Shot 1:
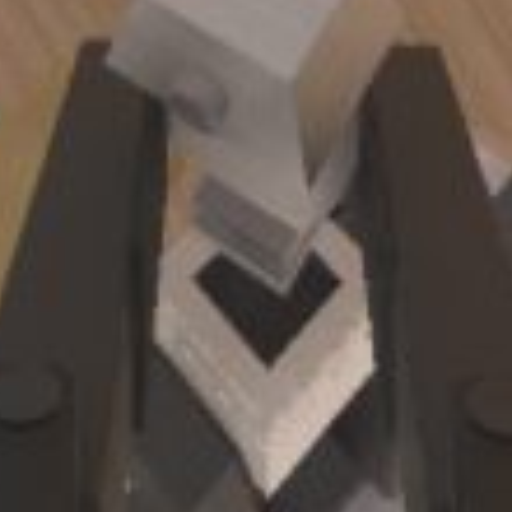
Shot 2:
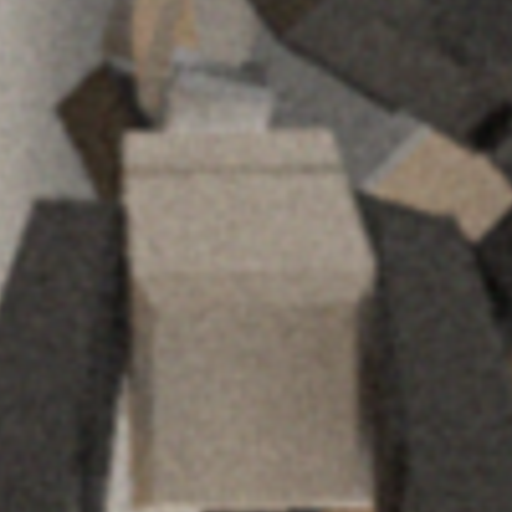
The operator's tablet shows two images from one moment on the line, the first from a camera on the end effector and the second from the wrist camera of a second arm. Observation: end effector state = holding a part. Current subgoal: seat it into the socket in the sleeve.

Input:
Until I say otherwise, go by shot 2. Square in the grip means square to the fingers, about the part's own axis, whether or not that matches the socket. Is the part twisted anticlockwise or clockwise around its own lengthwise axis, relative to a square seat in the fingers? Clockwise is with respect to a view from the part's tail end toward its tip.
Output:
clockwise
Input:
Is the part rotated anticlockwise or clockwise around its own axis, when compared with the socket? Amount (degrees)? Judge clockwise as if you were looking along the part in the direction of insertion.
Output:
anticlockwise, 14 deg
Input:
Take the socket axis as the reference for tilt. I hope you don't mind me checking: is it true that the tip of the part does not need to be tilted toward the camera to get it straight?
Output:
No
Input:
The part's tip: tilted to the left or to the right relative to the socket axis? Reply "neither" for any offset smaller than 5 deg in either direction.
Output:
neither
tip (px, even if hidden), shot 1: x=266, y=219
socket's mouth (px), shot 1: x=267, y=280
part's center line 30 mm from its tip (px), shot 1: x=257, y=59
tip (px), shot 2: x=214, y=141
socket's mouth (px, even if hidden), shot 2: x=226, y=231
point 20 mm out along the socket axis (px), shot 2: x=208, y=125
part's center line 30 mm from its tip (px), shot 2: x=188, y=5
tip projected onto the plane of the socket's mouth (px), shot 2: x=230, y=235
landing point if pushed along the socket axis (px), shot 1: x=266, y=286
